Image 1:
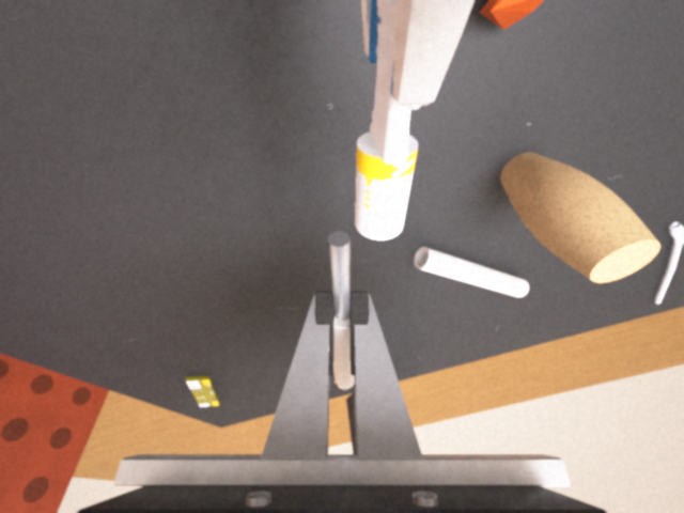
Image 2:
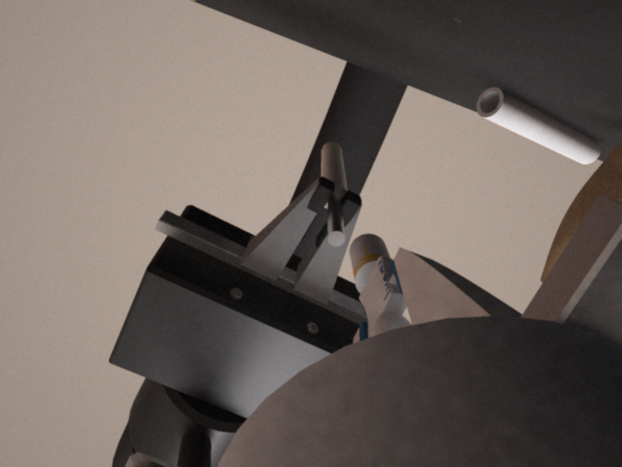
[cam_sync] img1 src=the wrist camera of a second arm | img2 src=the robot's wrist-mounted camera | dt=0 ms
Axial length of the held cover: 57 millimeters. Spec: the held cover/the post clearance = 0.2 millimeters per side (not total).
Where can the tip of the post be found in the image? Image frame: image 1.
x=338, y=238
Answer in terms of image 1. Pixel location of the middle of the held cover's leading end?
x=378, y=224
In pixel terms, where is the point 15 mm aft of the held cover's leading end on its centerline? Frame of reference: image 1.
x=384, y=168
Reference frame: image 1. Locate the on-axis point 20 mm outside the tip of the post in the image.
x=335, y=167
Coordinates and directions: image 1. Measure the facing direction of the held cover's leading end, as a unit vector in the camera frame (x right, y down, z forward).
[0.02, 0.67, 0.74]
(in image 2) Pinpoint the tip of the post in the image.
x=336, y=238
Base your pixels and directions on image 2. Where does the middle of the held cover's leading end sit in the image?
x=367, y=250
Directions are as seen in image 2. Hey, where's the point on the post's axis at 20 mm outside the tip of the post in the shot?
x=338, y=269
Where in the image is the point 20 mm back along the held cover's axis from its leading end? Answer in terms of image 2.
x=376, y=279
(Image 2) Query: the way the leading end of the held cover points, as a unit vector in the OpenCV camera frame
[0.00, -0.36, 0.93]
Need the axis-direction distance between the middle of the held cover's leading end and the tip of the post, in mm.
2.6
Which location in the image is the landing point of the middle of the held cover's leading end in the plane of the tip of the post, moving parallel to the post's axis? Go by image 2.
x=366, y=246
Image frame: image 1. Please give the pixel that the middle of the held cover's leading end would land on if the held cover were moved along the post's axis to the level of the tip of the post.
x=378, y=231
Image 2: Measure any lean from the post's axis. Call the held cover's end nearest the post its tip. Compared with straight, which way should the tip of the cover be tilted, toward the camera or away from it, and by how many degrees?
Toward the camera, 2.3°
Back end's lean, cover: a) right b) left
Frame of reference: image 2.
a
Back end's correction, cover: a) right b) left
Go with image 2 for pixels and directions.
b
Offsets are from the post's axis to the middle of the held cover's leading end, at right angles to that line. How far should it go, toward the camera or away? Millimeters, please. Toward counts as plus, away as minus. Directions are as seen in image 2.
+4.1 mm
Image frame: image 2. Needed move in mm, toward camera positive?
4.1 mm
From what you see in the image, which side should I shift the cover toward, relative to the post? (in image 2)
The left
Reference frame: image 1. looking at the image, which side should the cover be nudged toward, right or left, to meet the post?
left
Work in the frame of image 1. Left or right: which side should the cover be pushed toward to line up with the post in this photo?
left
